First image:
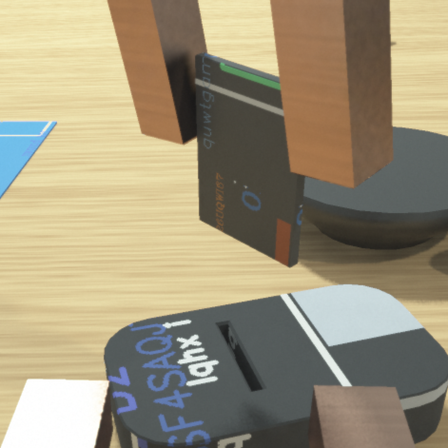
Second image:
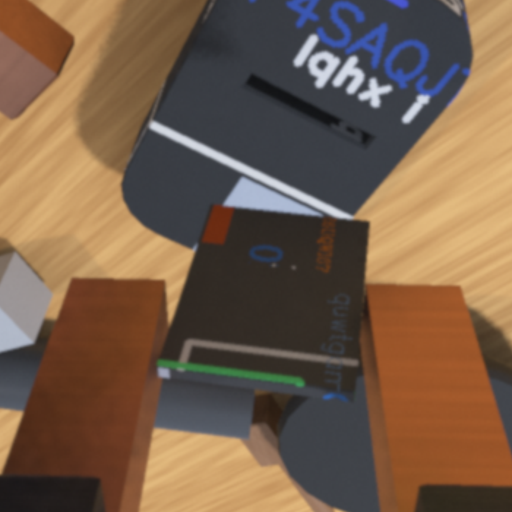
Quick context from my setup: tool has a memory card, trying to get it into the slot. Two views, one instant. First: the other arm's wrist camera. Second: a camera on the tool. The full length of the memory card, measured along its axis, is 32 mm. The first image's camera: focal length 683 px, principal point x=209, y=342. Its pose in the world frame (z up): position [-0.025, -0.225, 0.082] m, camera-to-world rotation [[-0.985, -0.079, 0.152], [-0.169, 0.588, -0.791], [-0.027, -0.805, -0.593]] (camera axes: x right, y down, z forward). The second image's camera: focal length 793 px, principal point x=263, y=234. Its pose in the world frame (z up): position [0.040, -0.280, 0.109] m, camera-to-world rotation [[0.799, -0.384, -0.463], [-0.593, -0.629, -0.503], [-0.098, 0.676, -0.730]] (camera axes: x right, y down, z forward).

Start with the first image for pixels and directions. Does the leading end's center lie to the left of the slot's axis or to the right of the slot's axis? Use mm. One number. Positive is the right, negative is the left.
1

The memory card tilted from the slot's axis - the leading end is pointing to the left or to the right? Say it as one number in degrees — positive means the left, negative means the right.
1

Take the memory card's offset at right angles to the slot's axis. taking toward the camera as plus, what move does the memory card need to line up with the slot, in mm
-1 mm

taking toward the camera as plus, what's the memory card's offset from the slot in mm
+1 mm

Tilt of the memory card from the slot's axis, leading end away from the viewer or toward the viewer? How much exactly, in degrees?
away, 4°

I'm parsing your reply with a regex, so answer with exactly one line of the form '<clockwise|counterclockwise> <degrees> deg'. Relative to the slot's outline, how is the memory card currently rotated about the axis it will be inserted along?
counterclockwise 28 deg

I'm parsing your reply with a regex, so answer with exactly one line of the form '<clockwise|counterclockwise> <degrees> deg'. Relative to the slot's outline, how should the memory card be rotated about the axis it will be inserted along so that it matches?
clockwise 28 deg
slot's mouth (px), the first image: x=239, y=353
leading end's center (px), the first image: x=246, y=241
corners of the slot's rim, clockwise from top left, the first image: x=217, y=323, x=228, y=322, x=263, y=387, x=251, y=389
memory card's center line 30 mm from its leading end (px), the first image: x=250, y=82
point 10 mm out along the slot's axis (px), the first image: x=239, y=315
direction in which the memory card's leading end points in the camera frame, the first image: [0.01, 0.76, 0.65]
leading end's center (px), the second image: x=289, y=216
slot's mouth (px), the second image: x=309, y=111
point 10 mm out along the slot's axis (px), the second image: x=305, y=146
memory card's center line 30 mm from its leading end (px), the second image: x=257, y=371
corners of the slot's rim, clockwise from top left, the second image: x=250, y=75, x=371, y=137, x=364, y=146, x=244, y=85
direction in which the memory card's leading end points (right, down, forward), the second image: [0.16, -0.64, 0.75]
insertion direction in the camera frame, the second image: [0.10, -0.68, 0.73]
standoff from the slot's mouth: 27 mm
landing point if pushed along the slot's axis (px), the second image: x=301, y=113
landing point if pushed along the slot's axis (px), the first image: x=245, y=355
